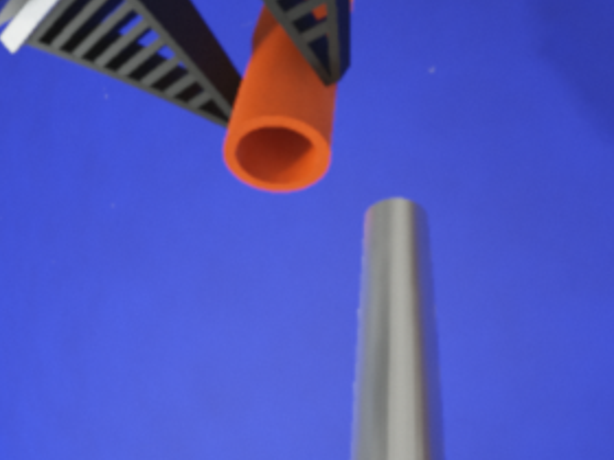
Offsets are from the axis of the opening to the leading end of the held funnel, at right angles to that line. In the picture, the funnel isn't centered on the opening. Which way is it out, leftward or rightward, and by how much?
Rightward, 20.9 mm
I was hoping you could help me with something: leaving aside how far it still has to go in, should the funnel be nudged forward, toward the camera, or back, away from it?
back
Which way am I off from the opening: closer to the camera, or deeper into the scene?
Closer to the camera.
